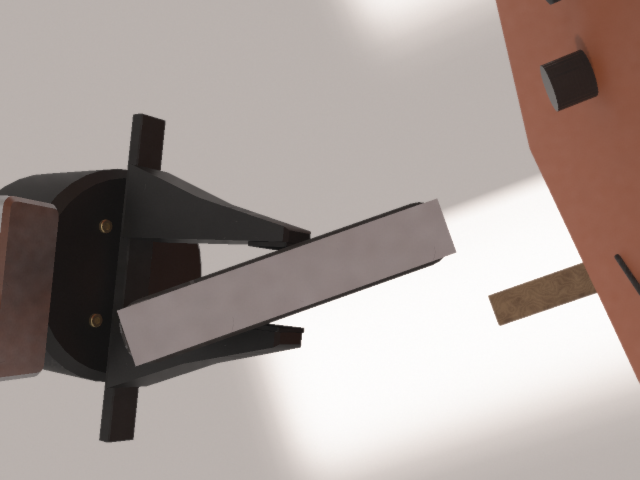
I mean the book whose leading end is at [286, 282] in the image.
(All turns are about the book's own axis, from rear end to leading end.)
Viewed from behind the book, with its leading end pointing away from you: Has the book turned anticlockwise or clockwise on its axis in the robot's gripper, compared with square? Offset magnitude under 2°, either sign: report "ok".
clockwise
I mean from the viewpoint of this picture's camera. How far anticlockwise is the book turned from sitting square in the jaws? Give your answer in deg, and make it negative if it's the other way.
24
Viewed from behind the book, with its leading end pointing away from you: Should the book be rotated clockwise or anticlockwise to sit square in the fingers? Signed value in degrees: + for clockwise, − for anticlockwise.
-24
